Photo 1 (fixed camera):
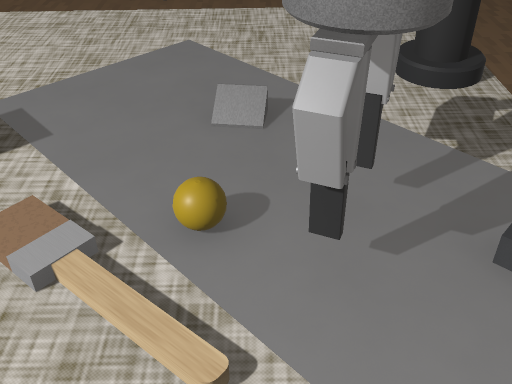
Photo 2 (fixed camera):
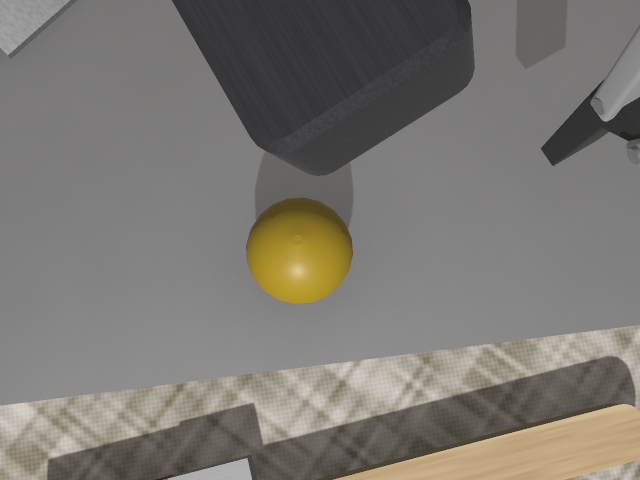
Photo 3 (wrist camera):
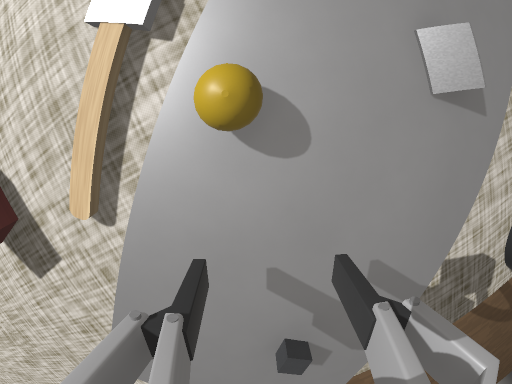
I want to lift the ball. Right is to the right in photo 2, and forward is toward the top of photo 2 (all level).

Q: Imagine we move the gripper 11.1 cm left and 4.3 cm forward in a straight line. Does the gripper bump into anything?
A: No
